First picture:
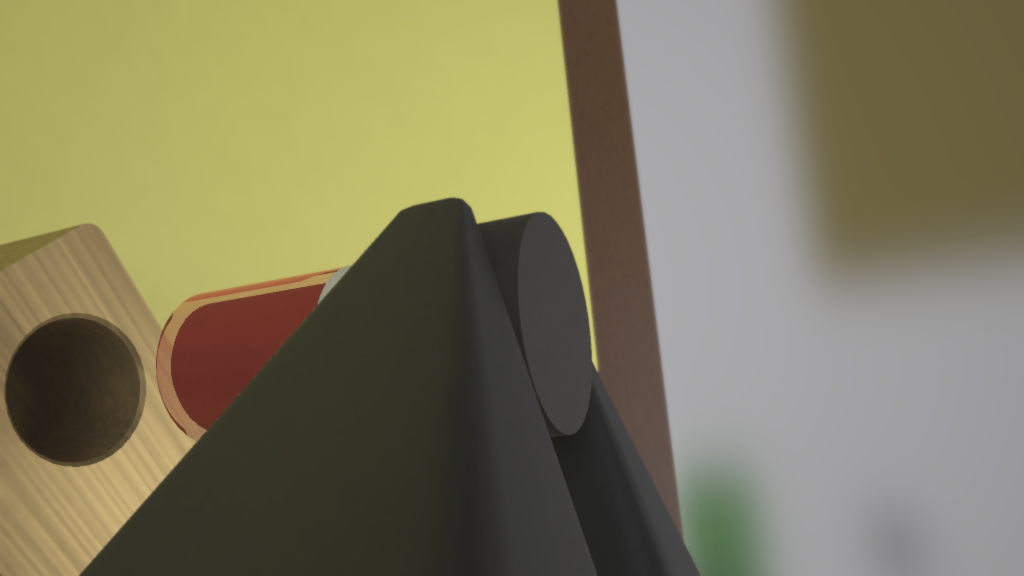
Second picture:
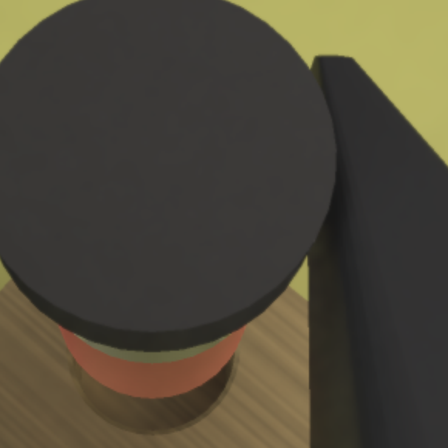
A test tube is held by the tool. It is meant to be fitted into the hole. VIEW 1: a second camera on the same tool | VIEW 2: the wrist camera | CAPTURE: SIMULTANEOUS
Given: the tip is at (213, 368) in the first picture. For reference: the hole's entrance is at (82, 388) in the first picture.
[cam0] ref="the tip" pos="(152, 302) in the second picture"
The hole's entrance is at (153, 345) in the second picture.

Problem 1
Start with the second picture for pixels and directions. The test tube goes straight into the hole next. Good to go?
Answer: Yes. It's lined up and straight, so slide it straight in.
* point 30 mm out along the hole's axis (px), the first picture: (244, 366)
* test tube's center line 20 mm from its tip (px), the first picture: (338, 351)
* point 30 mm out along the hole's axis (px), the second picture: (153, 294)
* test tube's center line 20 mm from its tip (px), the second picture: (153, 256)
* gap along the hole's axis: 24.8 mm
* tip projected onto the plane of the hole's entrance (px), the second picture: (153, 343)
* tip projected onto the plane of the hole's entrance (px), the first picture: (82, 386)

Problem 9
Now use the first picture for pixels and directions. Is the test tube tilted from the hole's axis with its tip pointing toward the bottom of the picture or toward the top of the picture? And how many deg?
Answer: 0°
